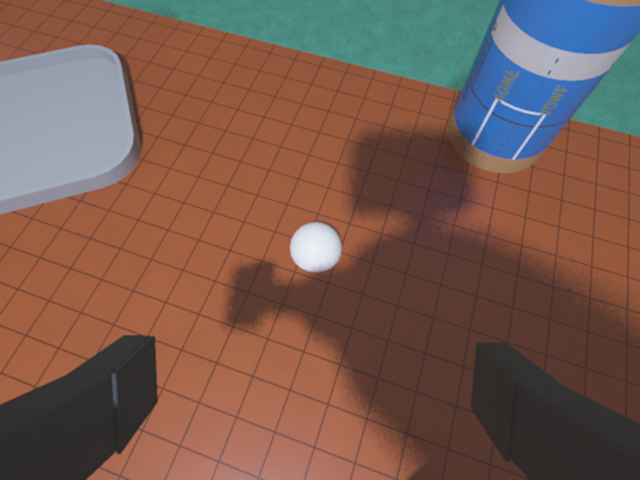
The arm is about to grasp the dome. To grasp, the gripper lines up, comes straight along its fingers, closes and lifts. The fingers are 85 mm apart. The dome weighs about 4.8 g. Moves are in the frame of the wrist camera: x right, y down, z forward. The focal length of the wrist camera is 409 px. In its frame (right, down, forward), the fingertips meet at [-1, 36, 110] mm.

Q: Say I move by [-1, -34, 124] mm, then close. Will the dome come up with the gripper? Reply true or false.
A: false

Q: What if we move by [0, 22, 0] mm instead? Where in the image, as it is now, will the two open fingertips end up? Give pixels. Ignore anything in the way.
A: [156, 450] and [473, 456]

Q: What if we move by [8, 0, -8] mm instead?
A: [178, 378] and [518, 385]

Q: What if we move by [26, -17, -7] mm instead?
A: [250, 309] and [586, 316]

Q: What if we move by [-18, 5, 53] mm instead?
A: [164, 338] and [378, 343]

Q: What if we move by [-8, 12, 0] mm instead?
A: [127, 412] and [443, 418]

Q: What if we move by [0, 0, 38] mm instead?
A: [198, 336] and [434, 341]
